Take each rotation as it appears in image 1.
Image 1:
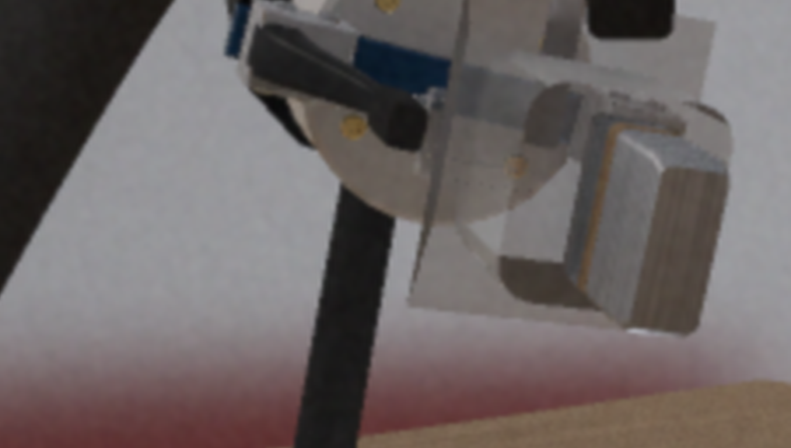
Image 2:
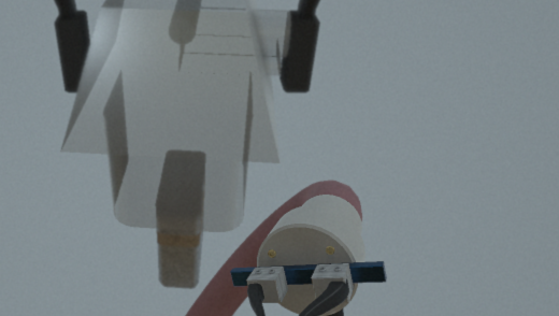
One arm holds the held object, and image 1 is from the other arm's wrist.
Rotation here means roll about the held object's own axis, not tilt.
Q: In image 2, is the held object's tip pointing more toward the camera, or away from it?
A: Away

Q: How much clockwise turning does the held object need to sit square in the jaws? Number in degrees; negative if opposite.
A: 4.9

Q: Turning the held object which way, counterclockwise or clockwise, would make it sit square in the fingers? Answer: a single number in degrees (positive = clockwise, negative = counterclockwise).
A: 4.9
